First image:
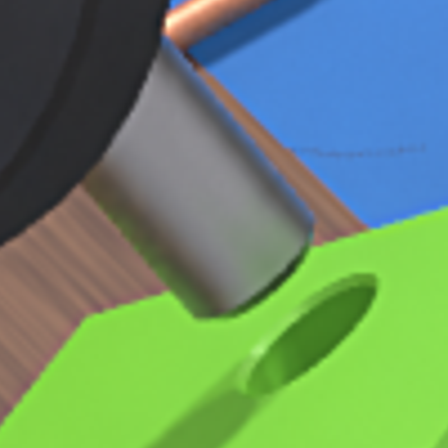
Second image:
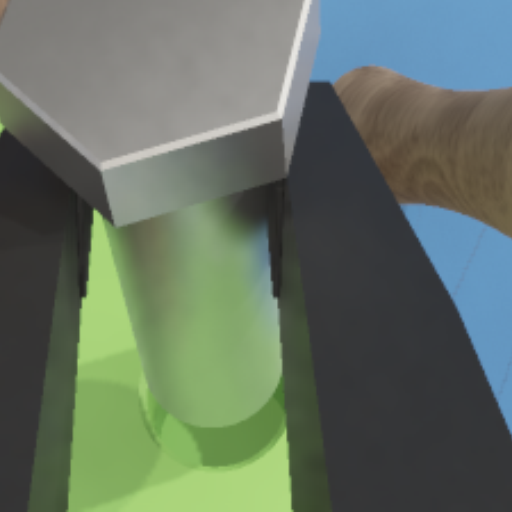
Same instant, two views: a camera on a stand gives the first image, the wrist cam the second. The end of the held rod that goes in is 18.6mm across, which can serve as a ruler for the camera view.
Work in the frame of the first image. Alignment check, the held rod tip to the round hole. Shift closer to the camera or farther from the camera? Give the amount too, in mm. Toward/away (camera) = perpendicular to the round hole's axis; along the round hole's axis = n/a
0 mm
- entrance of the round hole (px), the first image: (305, 335)
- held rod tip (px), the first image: (262, 277)
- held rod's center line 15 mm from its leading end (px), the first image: (184, 183)
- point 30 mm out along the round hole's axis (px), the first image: (150, 147)
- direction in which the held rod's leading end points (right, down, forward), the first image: [0.64, 0.68, 0.36]
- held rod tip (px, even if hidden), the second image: (214, 362)
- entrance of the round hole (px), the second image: (216, 390)
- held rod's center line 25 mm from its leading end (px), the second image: (198, 274)
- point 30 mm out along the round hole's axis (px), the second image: (198, 291)
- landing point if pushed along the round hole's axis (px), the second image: (219, 389)
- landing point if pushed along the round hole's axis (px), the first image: (308, 333)

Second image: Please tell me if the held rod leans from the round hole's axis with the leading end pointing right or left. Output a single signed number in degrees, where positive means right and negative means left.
0.1
